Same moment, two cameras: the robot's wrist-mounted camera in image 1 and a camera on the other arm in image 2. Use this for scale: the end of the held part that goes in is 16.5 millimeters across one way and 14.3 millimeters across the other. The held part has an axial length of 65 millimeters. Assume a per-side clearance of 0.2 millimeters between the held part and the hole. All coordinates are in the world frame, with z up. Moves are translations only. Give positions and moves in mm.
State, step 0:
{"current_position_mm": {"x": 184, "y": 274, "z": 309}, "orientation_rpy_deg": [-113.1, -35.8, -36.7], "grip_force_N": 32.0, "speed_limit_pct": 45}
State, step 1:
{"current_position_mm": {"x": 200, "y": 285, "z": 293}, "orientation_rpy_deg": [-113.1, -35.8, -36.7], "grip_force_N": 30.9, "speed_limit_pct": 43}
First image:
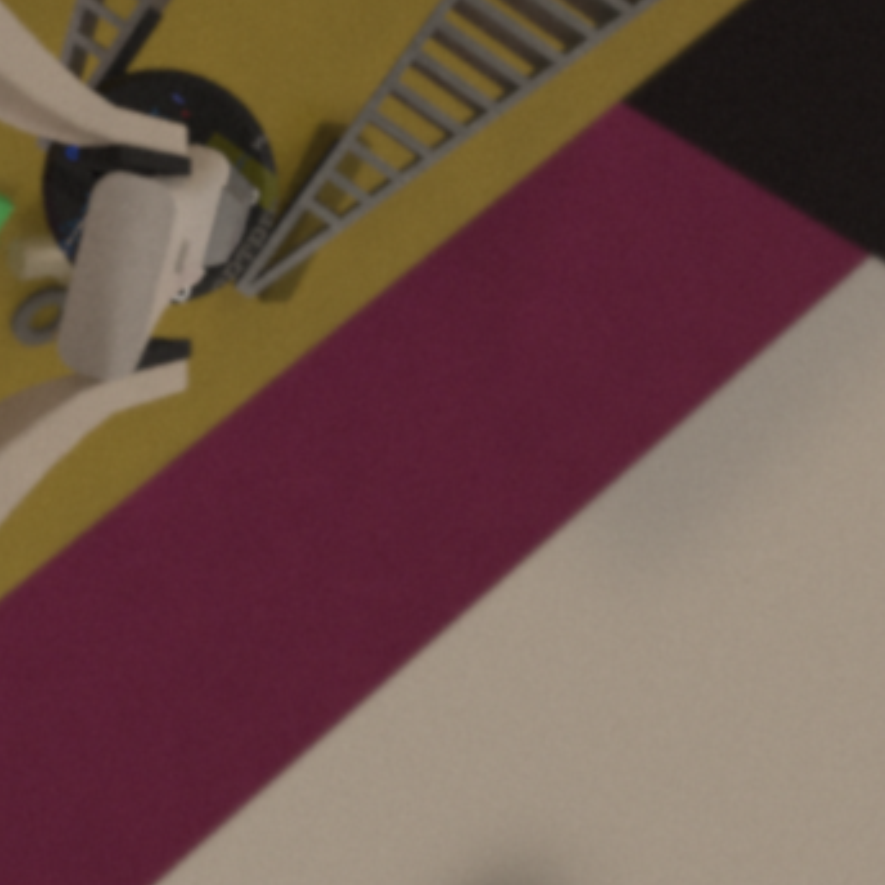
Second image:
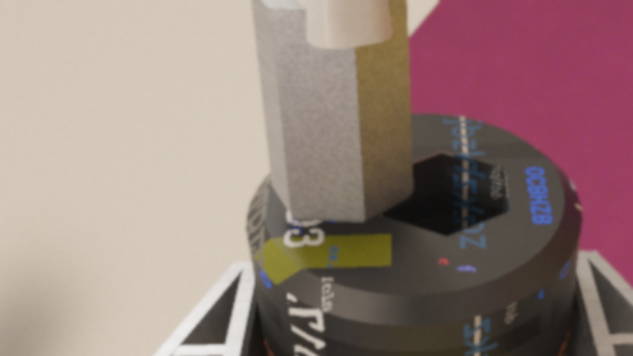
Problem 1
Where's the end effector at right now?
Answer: {"x": 200, "y": 285, "z": 293}

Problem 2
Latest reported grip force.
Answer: 30.9 N

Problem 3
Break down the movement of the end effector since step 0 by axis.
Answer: {"x": 16, "y": 11, "z": -16}
